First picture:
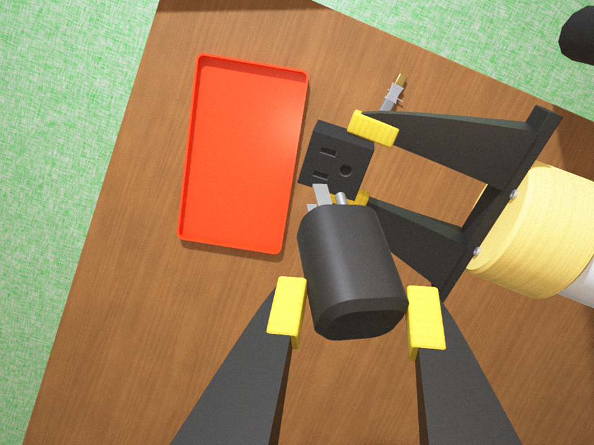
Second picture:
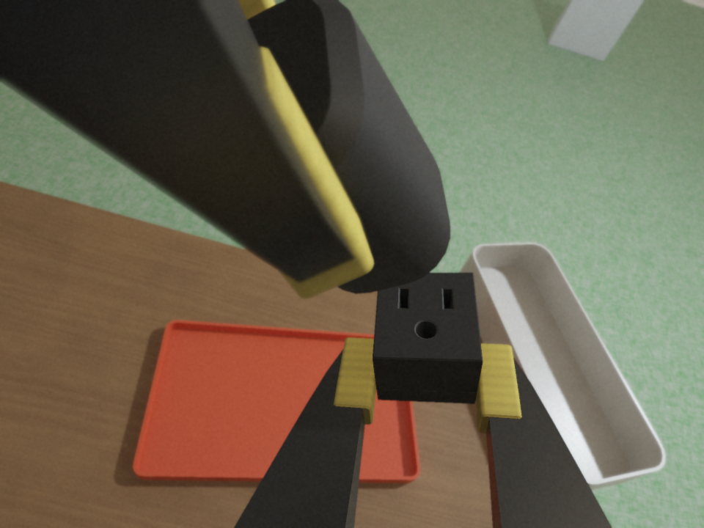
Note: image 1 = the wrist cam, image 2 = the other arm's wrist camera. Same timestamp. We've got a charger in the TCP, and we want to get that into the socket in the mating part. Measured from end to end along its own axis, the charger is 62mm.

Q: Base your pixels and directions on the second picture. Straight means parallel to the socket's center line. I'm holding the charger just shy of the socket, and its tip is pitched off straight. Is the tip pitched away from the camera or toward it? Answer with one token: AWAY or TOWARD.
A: AWAY
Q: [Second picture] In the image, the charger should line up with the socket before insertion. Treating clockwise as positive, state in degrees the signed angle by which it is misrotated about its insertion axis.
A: -5°
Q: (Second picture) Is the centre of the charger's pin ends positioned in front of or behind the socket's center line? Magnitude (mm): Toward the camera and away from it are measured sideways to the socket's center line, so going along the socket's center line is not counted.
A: Behind, 0.1 mm
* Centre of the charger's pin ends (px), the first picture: (327,195)
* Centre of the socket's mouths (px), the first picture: (334,167)
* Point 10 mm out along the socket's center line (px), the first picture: (333,173)
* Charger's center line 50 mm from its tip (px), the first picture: (355,294)
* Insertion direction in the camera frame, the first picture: [0.15, -0.45, 0.88]
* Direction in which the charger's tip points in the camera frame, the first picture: [-0.16, -0.77, 0.62]
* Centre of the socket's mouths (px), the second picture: (426,312)
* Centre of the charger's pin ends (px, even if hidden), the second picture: (409,246)
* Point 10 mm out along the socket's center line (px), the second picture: (426,289)
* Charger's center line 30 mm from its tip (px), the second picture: (356,193)
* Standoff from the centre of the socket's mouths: 26.0 mm
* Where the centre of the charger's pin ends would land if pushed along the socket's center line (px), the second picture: (410,311)
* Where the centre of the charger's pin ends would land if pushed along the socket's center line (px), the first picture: (331,174)
